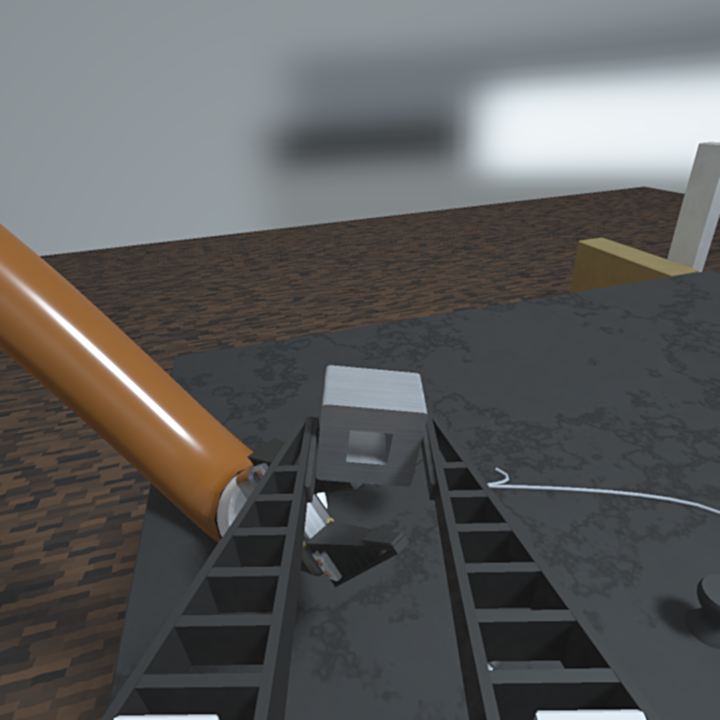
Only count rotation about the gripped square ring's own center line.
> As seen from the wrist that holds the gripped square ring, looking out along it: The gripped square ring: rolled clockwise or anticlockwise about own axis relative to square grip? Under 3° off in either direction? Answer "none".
clockwise
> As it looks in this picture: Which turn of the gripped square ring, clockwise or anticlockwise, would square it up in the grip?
anticlockwise
